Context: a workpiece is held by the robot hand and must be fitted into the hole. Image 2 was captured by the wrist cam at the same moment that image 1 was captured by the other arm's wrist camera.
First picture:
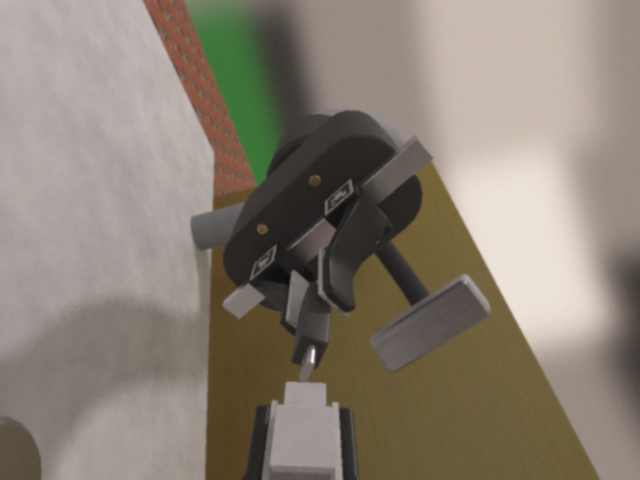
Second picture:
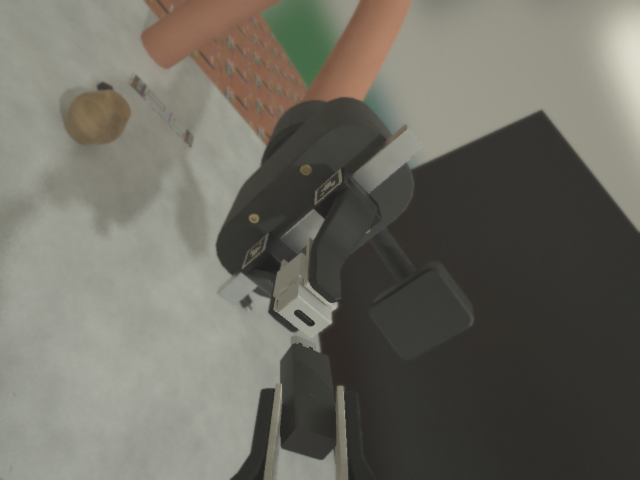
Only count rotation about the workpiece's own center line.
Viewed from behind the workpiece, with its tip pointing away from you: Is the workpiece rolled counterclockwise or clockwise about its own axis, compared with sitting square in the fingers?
clockwise
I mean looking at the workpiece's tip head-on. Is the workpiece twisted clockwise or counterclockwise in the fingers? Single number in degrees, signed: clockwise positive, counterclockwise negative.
-29
